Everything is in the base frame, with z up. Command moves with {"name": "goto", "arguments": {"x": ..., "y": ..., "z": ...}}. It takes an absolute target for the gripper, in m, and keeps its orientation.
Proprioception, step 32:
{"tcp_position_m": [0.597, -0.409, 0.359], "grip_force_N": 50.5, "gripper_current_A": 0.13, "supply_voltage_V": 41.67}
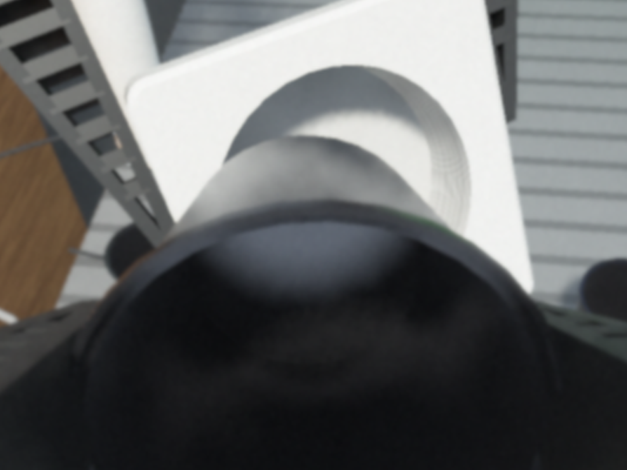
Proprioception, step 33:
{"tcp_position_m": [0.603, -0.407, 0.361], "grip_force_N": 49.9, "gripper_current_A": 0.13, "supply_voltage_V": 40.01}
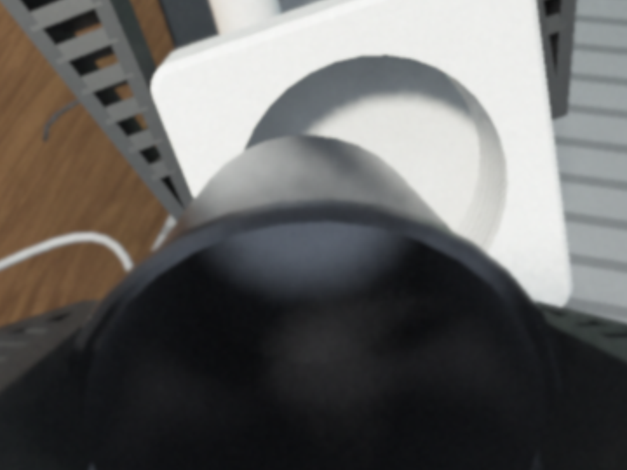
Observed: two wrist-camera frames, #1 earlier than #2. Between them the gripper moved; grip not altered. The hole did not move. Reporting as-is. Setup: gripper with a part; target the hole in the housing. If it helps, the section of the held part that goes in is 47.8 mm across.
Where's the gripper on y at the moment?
-0.407
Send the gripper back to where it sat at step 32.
{"name": "goto", "arguments": {"x": 0.597, "y": -0.409, "z": 0.359}}
